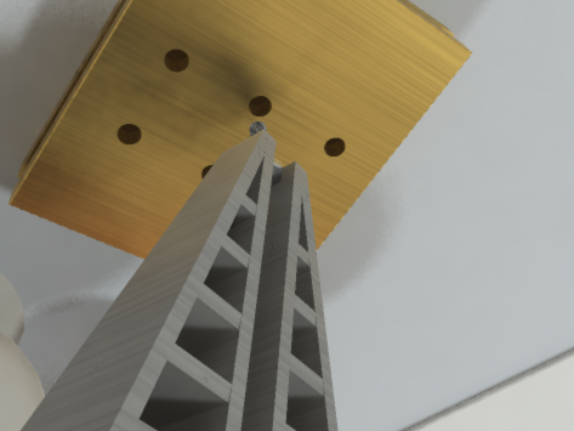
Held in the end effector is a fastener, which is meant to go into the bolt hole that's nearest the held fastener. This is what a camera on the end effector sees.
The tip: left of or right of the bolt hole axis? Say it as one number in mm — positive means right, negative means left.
-2
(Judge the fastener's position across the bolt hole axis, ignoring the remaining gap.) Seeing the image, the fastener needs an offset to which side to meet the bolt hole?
The right
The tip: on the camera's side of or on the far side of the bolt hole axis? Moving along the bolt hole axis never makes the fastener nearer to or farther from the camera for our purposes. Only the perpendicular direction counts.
Far side
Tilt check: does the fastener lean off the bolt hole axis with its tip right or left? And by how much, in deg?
Unclear from this view: somewhere between 14° left and 25° right. I'd look again from closer, or from another side.
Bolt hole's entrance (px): (260, 106)
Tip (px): (257, 128)
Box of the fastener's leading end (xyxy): [249, 120, 266, 135]
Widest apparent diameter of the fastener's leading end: 17 px
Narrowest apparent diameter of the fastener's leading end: 15 px
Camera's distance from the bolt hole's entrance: 17.4 cm
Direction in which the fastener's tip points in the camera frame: [-0.18, -0.48, 0.86]
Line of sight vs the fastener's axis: 28°
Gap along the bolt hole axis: 6 mm
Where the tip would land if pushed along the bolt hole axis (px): (255, 117)
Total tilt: 1°
